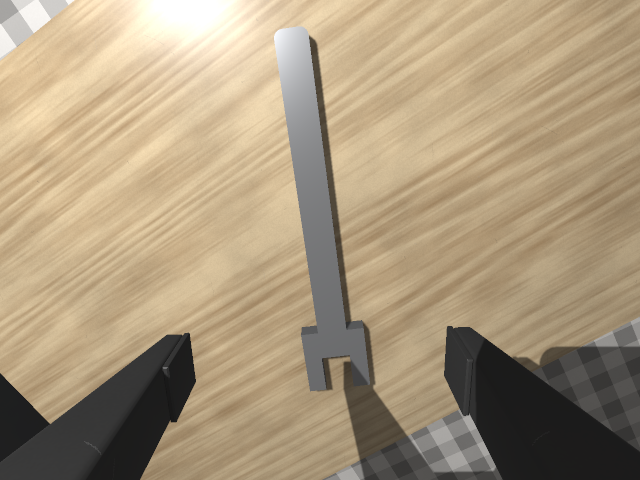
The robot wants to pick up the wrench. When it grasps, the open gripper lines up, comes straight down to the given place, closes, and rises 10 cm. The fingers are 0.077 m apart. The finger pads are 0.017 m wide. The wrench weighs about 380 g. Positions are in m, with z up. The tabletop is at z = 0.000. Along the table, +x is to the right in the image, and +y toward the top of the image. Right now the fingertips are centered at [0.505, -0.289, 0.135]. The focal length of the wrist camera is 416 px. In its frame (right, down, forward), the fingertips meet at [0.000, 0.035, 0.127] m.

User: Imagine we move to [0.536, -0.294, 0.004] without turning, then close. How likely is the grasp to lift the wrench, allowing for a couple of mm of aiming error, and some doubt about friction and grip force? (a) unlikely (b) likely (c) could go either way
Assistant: c
